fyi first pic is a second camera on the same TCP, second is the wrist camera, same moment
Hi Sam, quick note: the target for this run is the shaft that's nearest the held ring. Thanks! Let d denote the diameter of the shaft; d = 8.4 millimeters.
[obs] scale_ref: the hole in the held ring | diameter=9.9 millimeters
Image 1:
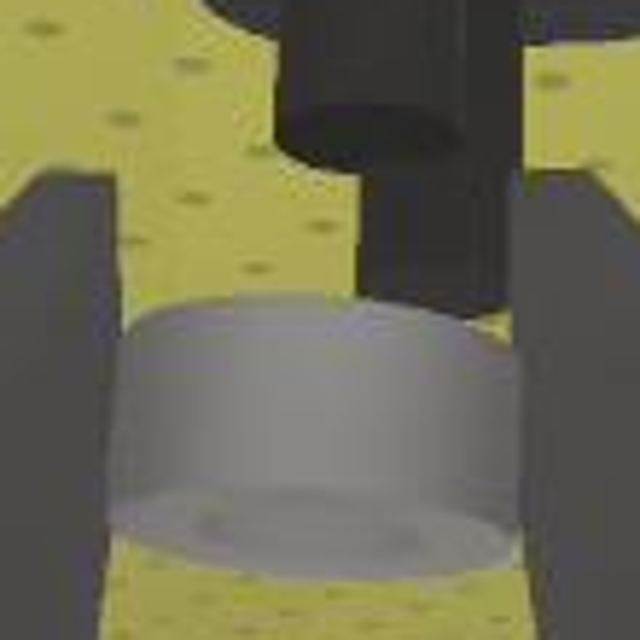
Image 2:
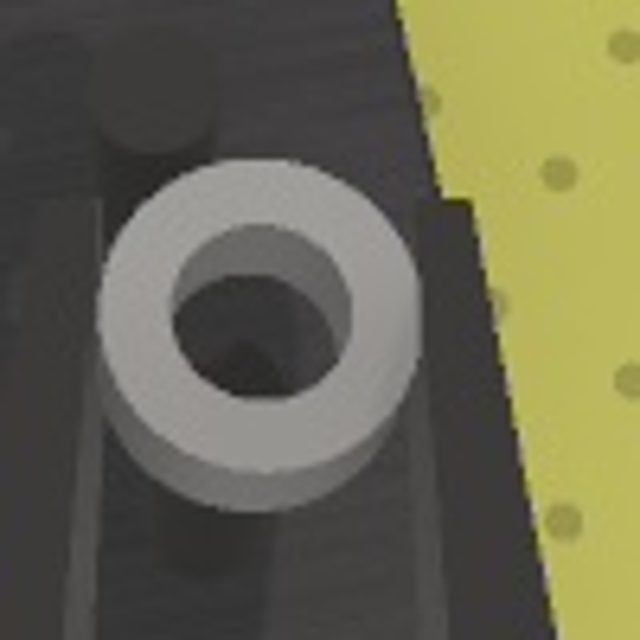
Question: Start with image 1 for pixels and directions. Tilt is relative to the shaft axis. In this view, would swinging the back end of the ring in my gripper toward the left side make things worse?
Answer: Yes
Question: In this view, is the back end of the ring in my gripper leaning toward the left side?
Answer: Yes
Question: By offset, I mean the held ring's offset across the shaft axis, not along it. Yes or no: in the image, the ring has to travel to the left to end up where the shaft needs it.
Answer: No
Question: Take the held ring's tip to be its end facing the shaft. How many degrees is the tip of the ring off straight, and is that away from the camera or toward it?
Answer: 3°, toward the camera
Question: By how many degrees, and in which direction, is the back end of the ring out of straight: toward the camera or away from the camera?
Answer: 3°, away from the camera
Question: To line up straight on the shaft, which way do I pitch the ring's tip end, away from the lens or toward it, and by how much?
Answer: Away from the lens, 3°
